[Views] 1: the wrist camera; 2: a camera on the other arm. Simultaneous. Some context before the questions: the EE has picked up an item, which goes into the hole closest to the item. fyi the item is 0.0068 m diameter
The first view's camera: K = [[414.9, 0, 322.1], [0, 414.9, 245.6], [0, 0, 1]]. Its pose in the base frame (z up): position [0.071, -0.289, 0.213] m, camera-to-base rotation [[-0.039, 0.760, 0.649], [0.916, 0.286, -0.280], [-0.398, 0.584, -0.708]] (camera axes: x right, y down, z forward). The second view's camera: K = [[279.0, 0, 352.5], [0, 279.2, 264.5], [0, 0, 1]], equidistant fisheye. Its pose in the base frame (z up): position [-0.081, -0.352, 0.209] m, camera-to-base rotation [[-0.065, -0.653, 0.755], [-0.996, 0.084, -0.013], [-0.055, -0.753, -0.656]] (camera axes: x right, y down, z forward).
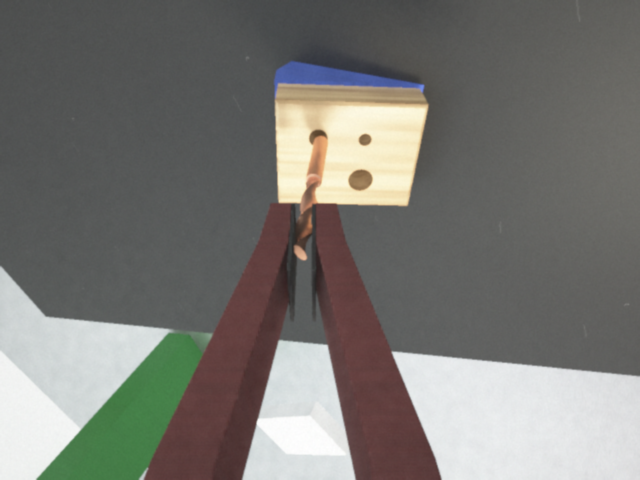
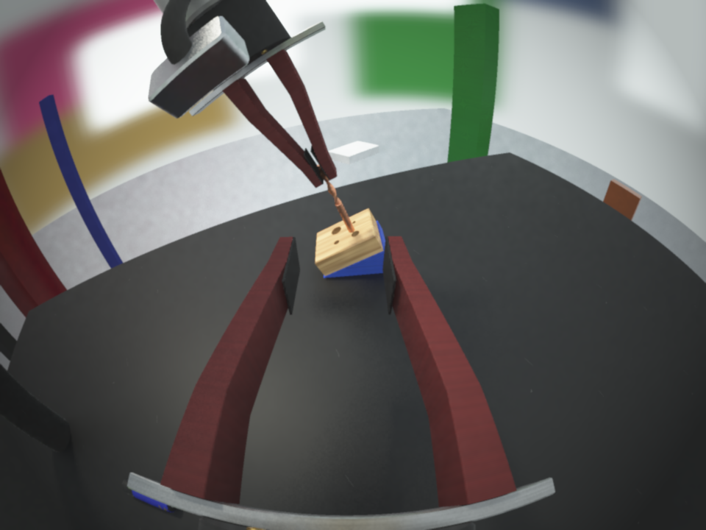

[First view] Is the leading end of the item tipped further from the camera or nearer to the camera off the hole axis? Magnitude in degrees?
1° further
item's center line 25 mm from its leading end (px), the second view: (342, 212)
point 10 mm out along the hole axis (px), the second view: (350, 226)
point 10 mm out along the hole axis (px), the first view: (318, 148)
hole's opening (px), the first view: (318, 138)
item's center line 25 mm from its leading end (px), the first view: (316, 168)

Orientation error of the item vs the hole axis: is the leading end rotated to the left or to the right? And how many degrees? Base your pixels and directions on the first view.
6° right
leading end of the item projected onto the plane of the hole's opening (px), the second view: (354, 234)
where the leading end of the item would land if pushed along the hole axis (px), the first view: (321, 137)
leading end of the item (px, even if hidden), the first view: (321, 142)
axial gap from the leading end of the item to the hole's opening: 4.9 mm
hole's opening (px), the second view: (355, 233)
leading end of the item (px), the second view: (352, 231)
